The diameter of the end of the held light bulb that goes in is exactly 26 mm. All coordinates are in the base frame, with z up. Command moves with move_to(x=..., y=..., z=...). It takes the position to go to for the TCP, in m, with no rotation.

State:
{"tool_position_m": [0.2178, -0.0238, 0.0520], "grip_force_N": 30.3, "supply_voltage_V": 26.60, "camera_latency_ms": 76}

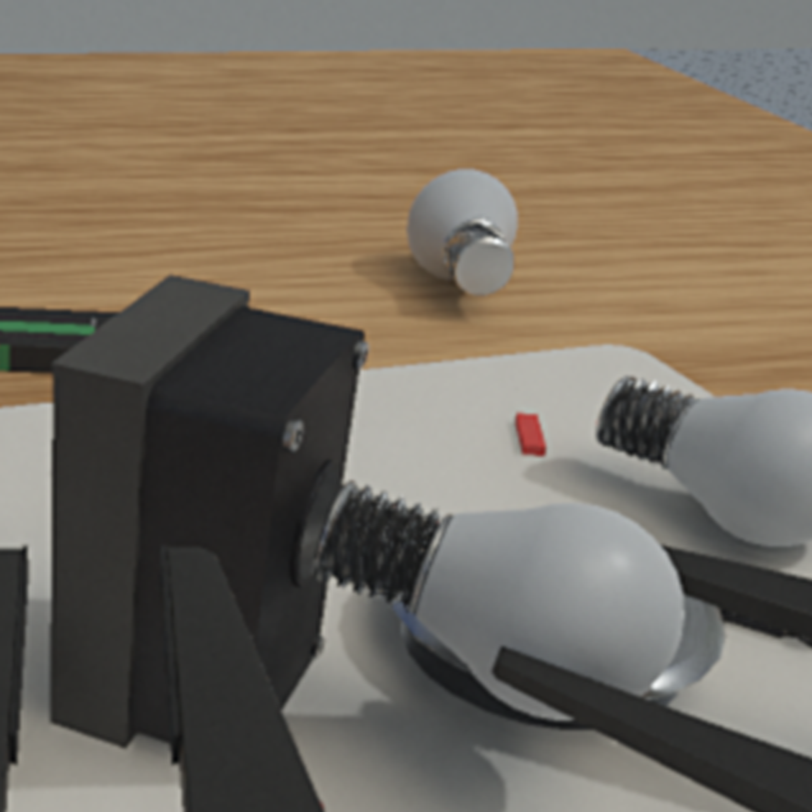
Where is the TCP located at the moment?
[0.2178, -0.0238, 0.0520]
